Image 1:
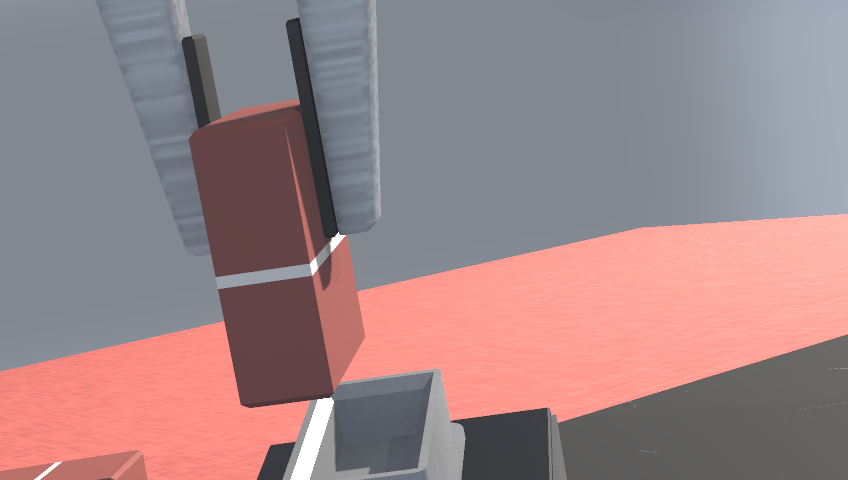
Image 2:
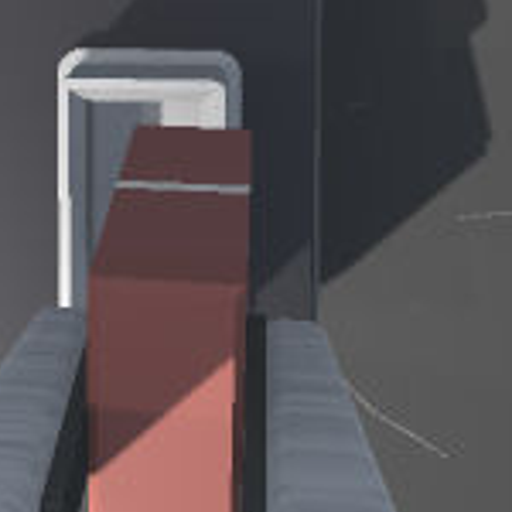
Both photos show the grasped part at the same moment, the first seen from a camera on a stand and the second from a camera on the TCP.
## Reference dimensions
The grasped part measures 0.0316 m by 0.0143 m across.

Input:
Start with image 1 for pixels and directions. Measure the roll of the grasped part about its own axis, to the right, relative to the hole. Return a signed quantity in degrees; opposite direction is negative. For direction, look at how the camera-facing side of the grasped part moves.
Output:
-1

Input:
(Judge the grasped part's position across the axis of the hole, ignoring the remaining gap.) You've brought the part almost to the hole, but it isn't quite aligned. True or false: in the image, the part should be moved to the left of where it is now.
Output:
False

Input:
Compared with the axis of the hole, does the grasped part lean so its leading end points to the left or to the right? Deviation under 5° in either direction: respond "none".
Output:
none

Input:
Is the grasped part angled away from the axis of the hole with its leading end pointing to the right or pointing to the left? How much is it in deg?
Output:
2° left

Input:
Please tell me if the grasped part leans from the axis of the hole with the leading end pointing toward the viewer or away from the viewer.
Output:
Toward

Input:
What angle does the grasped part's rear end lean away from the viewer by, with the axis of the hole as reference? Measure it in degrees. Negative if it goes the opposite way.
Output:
6
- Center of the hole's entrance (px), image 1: (366, 424)
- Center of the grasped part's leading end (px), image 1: (307, 374)
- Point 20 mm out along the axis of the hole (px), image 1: (342, 309)
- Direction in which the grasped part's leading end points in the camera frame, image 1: [0.16, 0.97, 0.18]
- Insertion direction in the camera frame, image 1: [0.18, 0.94, 0.28]
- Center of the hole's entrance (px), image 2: (141, 224)
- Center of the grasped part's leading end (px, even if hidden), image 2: (191, 243)
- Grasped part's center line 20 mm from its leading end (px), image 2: (180, 323)
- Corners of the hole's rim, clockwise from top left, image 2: (83, 102), (199, 105), (199, 344), (84, 339)
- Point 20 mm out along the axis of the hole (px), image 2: (124, 277)
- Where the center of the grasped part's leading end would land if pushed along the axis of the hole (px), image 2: (195, 217)
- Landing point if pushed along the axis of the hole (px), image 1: (320, 433)

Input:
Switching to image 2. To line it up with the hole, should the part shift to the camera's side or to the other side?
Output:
the other side

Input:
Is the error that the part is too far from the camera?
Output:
No

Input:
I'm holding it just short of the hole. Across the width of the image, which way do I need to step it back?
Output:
To the left.
